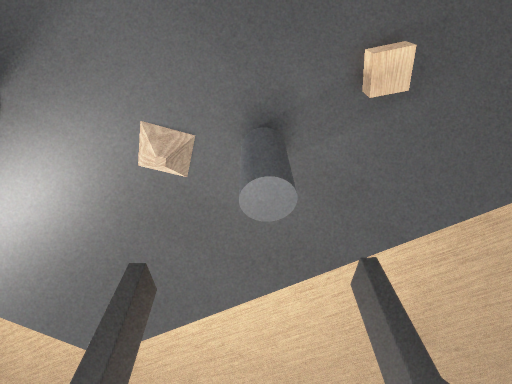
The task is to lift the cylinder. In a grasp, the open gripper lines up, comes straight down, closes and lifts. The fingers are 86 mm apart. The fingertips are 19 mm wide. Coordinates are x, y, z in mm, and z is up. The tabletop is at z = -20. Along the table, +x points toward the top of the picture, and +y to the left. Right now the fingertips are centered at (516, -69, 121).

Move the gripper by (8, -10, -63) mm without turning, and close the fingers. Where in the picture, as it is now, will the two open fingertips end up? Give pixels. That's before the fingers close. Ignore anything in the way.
(196, 176) and (339, 173)

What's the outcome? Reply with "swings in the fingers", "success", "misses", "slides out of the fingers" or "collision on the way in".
misses

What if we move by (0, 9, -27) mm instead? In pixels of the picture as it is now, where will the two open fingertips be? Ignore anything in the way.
(150, 230) and (320, 226)

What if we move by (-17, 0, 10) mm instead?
(155, 320) and (352, 314)
